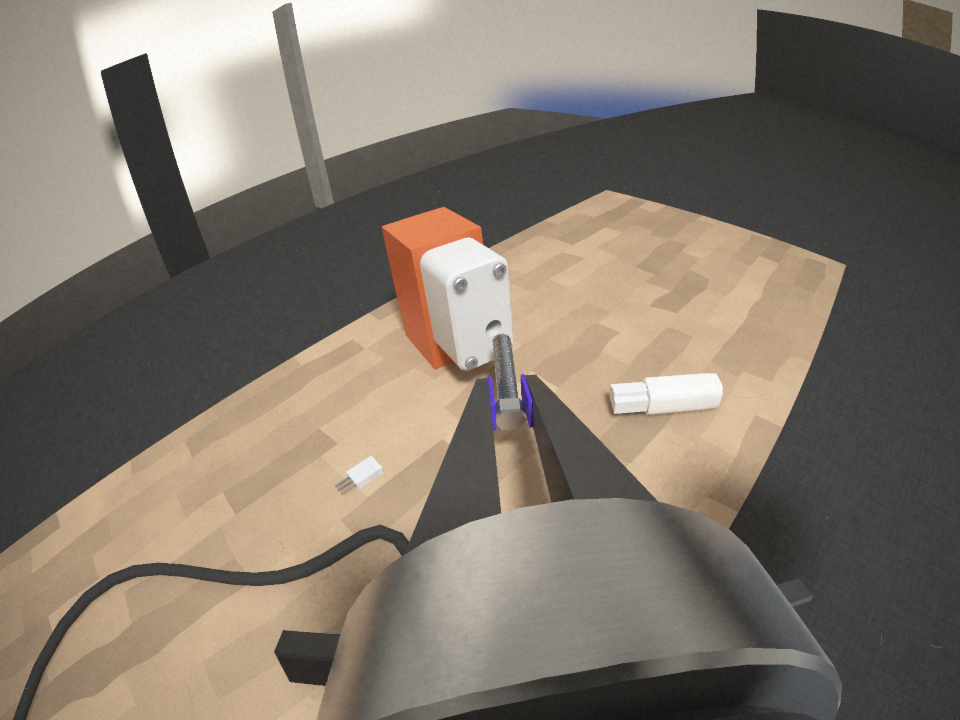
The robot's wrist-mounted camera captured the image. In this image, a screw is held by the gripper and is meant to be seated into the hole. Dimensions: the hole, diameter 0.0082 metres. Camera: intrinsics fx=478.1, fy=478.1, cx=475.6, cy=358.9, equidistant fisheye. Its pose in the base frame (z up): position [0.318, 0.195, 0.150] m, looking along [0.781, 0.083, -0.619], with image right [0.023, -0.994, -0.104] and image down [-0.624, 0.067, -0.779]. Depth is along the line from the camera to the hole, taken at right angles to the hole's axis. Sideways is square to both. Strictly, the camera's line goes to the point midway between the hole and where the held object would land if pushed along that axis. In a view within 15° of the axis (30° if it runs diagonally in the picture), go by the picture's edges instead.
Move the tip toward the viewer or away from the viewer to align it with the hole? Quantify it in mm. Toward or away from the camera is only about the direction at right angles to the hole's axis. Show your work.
Tip at (501,339), hole at (493,328)
Gap along the axis ≈ 9.2 mm
Pushed straight in, it lands at (490,329)
Its miss has a component of 1.4 px toward the viewer
Scale that way ≈ 1.66 px/mm
Offset = 1.4 / 1.66 = 0.8 mm
Answer: 0.8 mm away
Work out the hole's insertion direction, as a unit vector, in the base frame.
[0.86, 0.52, 0.00]
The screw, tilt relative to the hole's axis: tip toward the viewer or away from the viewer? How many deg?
9° away
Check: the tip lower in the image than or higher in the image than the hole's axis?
Lower
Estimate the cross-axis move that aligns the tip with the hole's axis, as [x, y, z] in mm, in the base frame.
[0.9, -1.4, 0.1]
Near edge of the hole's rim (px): (488,323)
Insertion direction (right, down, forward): [-0.50, -0.50, 0.71]
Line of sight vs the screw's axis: 45°
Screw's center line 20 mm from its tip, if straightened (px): (528,363)
